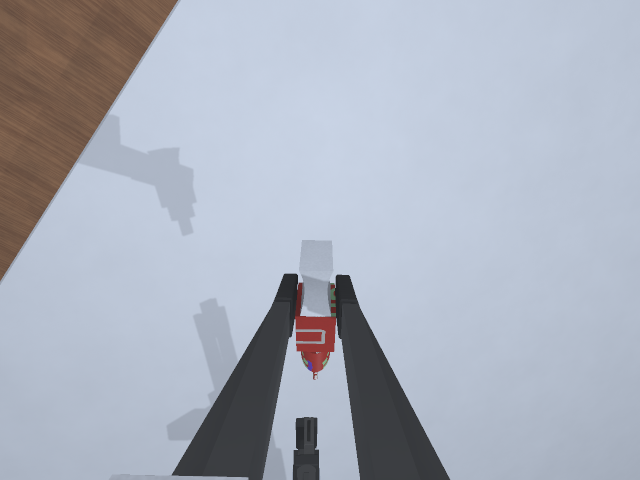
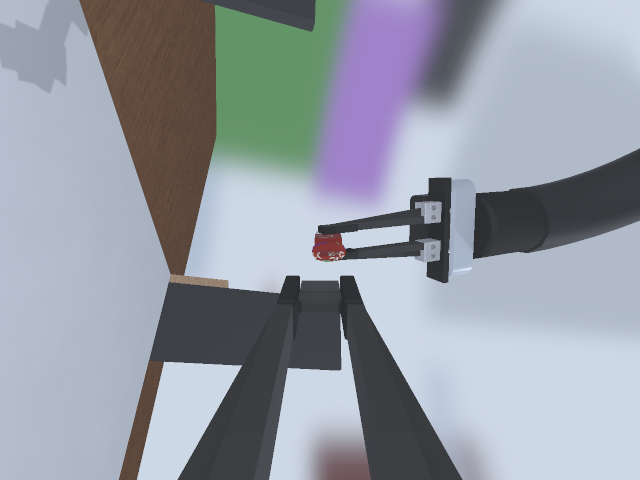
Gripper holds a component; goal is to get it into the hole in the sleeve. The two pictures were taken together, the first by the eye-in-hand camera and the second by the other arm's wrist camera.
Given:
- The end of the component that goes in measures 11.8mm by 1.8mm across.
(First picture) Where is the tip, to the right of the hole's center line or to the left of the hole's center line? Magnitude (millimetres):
Right, 2.6 mm

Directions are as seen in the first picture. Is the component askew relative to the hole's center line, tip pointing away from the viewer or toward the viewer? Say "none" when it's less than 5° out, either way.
none

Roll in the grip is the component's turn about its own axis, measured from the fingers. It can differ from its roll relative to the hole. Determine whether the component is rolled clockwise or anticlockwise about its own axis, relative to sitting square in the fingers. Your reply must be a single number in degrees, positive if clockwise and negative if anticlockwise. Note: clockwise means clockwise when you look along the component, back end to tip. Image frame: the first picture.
0

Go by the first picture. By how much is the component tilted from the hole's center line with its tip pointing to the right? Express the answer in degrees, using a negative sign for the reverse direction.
1

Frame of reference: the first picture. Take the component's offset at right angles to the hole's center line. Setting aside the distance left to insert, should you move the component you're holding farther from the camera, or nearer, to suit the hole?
Farther

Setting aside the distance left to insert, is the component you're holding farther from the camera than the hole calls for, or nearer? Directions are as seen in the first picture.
Nearer
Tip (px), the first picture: (315, 369)
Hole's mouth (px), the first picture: (309, 430)
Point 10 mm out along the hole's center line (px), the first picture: (309, 420)
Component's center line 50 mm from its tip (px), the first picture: (316, 285)
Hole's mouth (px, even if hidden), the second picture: (320, 286)
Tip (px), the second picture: (329, 257)
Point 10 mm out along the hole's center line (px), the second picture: (320, 279)
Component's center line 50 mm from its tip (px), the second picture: (328, 241)
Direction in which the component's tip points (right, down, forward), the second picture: [-0.01, 0.19, -0.98]
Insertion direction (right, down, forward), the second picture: [0.00, 0.18, -0.98]
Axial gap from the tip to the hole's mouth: 63.3 mm
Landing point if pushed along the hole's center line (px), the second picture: (333, 291)
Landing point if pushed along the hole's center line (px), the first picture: (313, 440)

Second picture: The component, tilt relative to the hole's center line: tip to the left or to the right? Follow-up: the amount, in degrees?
Left, 1°
